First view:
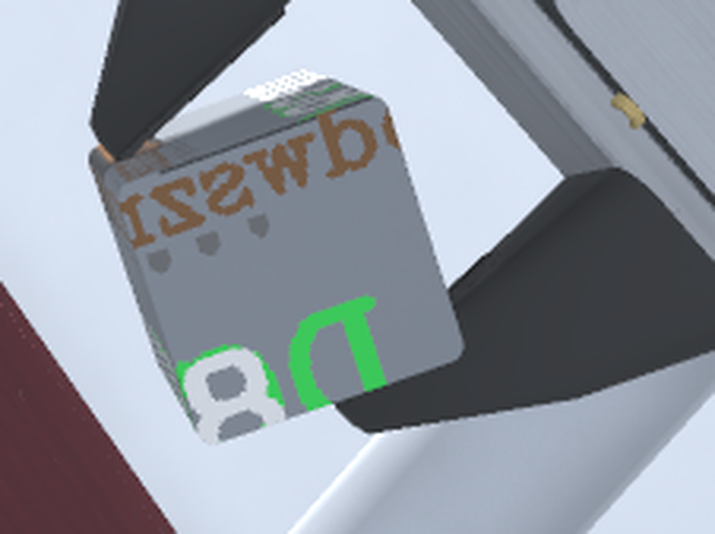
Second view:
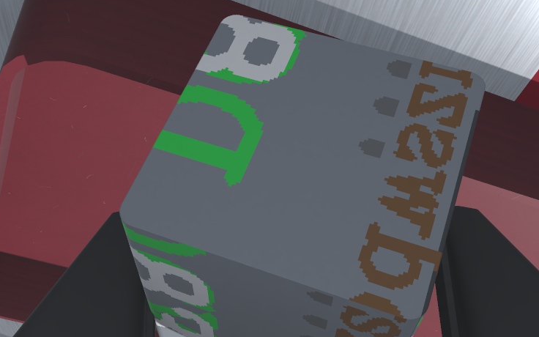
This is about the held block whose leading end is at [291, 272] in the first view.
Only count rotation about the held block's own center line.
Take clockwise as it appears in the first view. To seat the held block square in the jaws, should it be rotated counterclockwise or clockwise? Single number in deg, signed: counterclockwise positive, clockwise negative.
23
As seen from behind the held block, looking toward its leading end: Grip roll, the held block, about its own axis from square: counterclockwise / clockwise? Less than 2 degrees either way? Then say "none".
counterclockwise
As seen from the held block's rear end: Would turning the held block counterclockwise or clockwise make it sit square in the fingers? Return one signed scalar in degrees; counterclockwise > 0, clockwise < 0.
-23
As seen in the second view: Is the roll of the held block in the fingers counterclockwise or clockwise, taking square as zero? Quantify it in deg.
23 degrees clockwise
